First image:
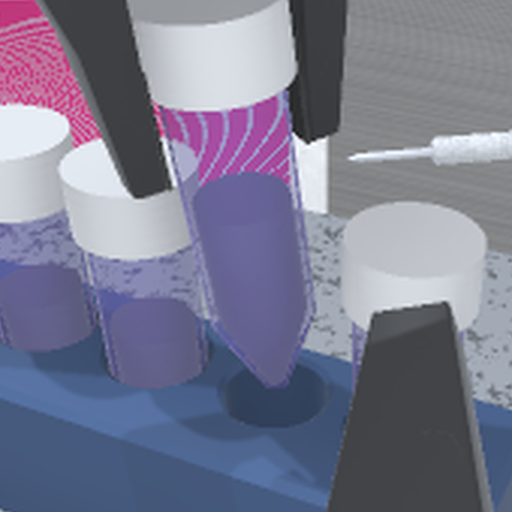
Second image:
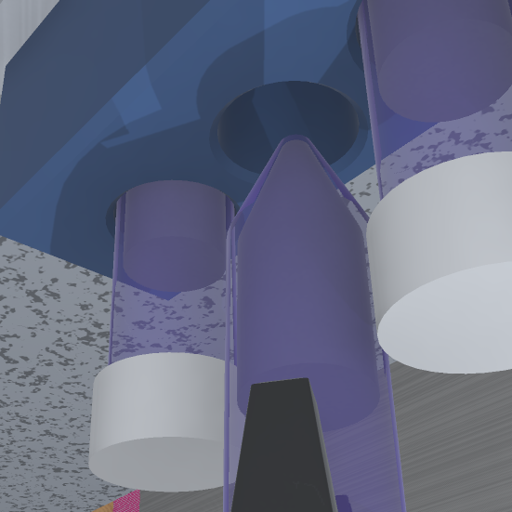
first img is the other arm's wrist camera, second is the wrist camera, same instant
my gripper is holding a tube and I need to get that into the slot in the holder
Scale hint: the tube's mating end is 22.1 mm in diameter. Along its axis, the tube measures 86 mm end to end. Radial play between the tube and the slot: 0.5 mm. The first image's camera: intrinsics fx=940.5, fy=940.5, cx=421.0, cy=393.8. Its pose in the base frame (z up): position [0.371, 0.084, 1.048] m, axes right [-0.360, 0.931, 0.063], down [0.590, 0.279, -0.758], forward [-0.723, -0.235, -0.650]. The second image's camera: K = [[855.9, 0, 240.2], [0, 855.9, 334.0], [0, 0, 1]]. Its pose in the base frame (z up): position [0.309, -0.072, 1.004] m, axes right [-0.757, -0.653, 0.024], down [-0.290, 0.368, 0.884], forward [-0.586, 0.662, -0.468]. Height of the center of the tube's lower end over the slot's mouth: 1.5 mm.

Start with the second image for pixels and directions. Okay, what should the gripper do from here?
Swing the tube's tail end 6 deg to the far side, pivoting on its leading end. Shift the tube 1.0 mm left. Then slide it straight in.
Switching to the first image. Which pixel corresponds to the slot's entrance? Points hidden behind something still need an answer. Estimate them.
[275, 389]
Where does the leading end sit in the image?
[276, 380]
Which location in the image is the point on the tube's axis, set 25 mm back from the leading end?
[259, 291]
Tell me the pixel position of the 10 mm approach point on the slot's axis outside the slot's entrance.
[274, 353]
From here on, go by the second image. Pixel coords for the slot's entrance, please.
[288, 138]
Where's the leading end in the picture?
[295, 147]
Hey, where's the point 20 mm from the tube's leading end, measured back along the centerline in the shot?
[300, 241]
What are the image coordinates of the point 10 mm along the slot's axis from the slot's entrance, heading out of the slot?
[291, 187]
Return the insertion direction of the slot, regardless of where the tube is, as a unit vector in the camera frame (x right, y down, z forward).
[-0.02, -0.88, 0.47]
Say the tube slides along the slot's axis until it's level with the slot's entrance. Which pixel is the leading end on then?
[294, 139]
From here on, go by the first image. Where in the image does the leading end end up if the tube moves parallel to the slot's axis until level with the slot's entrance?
[276, 385]
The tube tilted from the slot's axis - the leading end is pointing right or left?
right
